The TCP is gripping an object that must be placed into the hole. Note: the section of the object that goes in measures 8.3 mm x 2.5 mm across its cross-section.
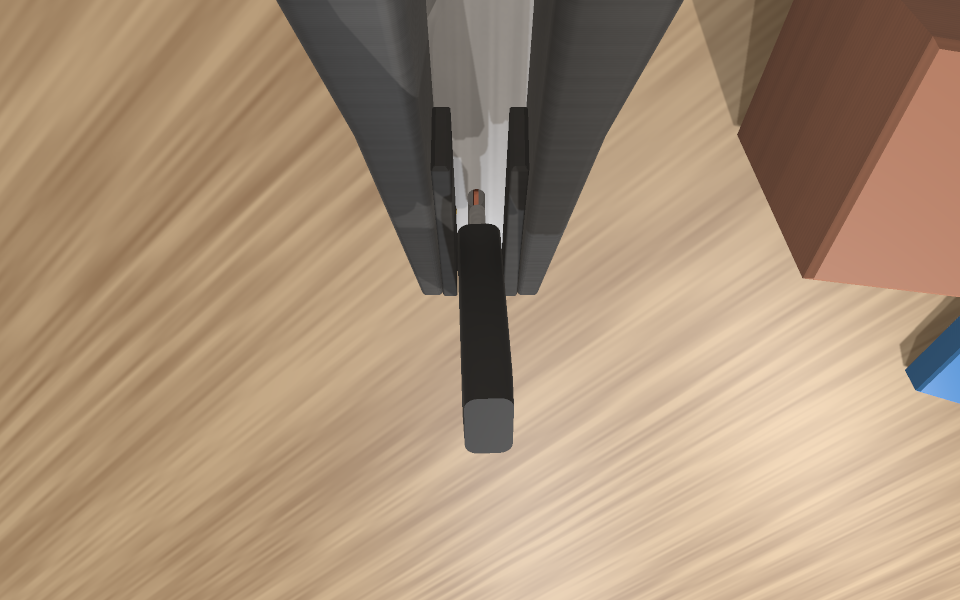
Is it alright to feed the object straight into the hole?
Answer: Yes. It's lined up and straight, so push it straight in.
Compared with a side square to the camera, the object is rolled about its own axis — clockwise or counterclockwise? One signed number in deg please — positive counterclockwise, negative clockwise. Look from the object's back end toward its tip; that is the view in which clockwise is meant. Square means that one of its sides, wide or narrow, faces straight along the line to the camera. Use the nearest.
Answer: -3
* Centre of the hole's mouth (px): (476, 210)
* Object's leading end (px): (477, 224)
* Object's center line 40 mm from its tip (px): (487, 404)
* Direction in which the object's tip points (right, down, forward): [-0.04, -0.67, 0.74]
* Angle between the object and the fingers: 63 degrees
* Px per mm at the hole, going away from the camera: 4.8
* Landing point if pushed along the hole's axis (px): (476, 211)
